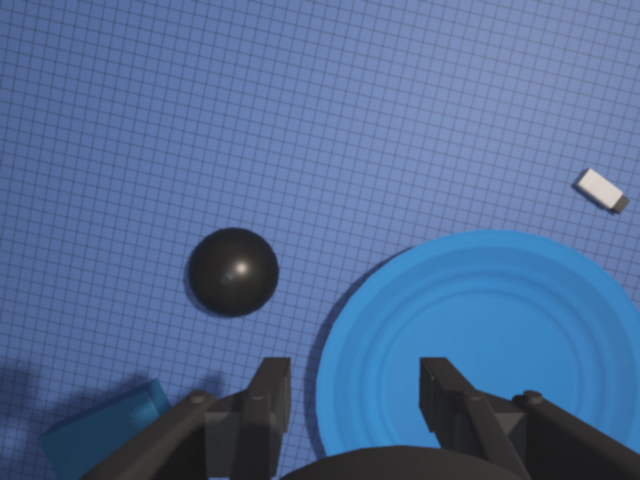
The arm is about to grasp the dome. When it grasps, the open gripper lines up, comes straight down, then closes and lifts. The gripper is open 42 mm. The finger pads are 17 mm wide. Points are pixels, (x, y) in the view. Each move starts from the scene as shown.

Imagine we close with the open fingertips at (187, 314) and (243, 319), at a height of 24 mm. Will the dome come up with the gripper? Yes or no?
No

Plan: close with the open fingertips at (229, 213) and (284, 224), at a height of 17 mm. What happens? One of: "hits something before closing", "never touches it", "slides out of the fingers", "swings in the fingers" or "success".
never touches it
